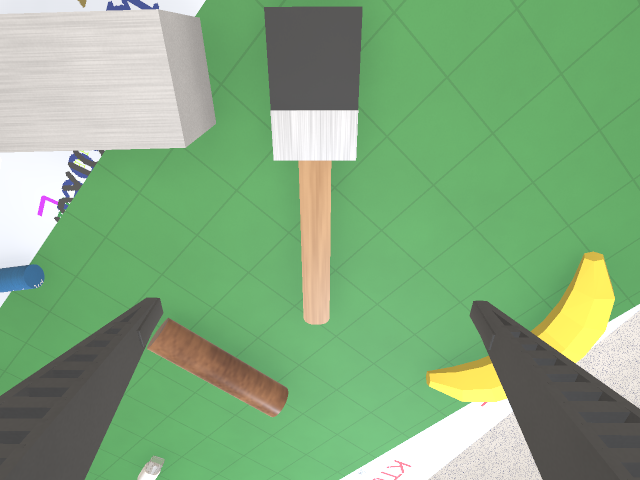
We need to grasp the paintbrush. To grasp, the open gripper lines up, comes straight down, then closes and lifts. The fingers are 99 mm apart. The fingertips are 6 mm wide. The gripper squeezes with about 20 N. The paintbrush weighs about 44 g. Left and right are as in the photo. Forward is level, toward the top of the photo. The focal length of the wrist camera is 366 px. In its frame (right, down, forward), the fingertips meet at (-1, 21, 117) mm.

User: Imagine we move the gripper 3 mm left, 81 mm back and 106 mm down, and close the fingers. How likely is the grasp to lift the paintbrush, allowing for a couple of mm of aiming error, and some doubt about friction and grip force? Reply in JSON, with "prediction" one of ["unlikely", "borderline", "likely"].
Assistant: {"prediction": "borderline"}
